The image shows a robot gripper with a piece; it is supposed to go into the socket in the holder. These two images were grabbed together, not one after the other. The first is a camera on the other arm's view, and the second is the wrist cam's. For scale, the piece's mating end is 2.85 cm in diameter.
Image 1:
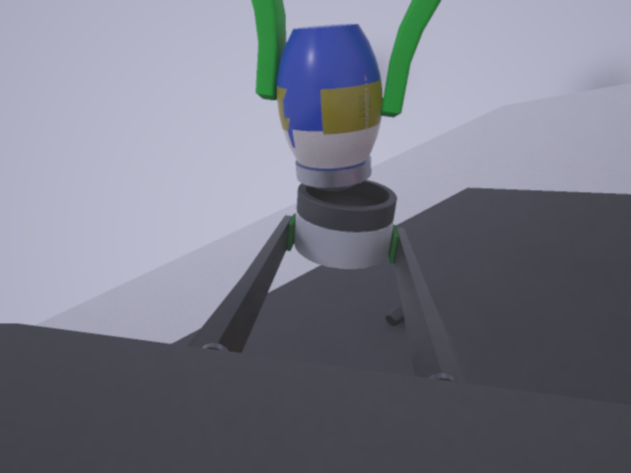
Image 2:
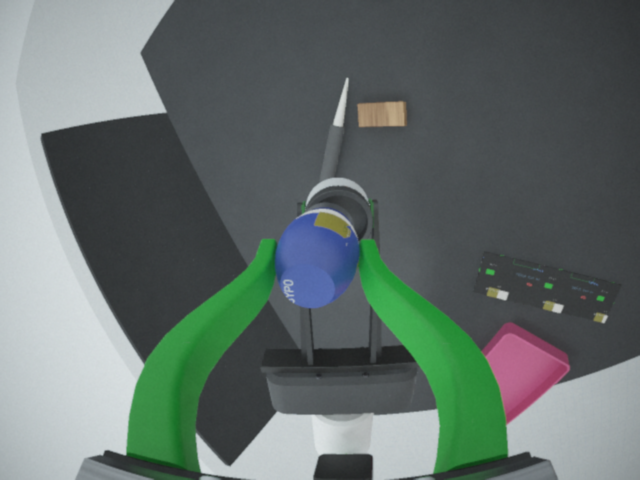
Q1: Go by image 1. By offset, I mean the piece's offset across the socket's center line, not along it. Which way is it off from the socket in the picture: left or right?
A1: Left
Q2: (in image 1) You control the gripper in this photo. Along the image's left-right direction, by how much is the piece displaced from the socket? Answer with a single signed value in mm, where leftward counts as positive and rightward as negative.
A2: +5.1 mm
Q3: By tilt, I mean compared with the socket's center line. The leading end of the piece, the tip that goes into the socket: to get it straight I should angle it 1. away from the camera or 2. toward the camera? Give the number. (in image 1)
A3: 2
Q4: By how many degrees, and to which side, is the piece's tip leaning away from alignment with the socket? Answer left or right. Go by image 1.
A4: 8 degrees, right
